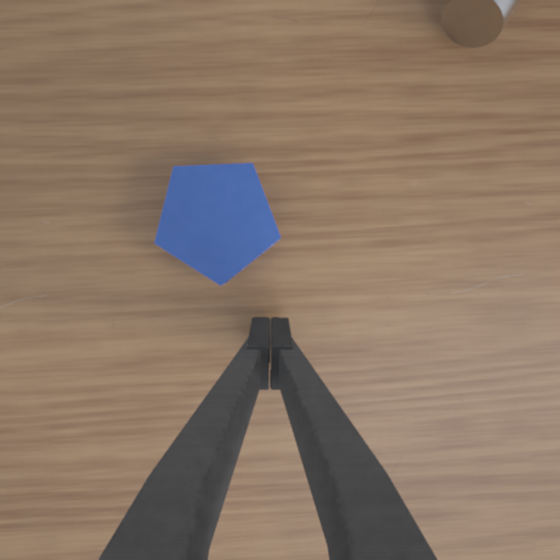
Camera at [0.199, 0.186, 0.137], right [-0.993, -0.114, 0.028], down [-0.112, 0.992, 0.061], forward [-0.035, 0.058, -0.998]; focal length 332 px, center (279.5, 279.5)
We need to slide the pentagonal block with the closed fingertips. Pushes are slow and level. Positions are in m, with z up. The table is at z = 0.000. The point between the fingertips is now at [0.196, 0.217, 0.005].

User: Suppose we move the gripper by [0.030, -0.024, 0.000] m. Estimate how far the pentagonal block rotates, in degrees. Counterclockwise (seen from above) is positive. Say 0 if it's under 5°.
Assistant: -31
